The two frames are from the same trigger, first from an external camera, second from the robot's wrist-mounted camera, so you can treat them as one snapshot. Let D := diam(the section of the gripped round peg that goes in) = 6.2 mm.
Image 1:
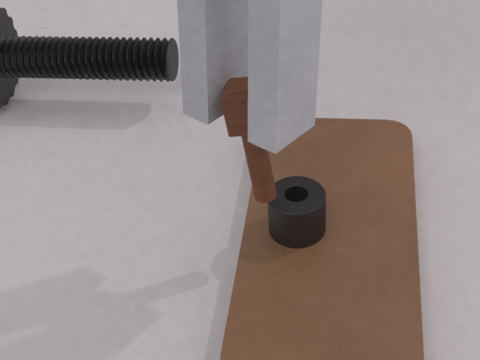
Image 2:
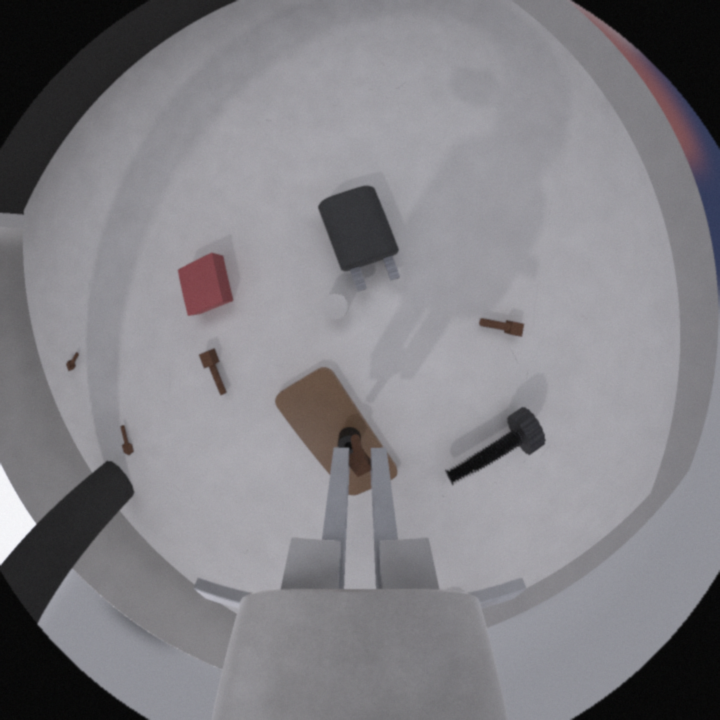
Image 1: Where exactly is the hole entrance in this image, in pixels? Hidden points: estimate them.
[296, 194]

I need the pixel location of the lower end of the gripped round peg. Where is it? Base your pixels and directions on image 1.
[265, 195]

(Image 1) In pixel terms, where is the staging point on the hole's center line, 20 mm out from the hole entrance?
[294, 137]

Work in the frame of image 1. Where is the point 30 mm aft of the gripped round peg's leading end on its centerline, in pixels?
[247, 106]

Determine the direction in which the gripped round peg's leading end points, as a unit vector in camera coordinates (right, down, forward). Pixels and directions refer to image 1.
[0.18, 0.77, 0.61]

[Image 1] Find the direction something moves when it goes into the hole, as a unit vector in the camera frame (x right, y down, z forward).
[0.07, 0.76, 0.65]

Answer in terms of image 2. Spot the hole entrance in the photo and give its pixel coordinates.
[349, 445]

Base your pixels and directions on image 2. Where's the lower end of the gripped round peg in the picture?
[355, 438]

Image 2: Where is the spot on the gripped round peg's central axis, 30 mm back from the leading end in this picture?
[360, 462]

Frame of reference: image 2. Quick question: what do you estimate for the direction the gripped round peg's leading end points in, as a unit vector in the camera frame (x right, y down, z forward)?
[-0.11, -0.19, 0.98]

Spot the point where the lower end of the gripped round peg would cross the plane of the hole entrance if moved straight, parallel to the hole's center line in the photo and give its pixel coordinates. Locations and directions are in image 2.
[355, 436]

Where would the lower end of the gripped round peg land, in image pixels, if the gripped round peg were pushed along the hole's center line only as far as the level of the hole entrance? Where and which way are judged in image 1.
[266, 203]

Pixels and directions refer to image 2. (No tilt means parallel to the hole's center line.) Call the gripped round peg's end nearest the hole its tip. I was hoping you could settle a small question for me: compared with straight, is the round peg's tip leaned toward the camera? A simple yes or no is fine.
No

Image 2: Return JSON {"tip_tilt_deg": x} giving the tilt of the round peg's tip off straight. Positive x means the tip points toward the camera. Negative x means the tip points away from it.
{"tip_tilt_deg": -3}

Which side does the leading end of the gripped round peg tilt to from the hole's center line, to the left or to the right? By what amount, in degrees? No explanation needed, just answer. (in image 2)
left, 6°

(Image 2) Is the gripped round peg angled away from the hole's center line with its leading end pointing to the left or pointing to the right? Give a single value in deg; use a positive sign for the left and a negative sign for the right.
6

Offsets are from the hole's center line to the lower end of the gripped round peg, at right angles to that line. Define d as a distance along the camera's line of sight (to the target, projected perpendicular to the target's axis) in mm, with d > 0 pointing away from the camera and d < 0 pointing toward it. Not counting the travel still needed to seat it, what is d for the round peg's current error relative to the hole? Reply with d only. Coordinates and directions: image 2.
-8

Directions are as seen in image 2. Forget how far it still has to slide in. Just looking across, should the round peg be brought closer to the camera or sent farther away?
farther away
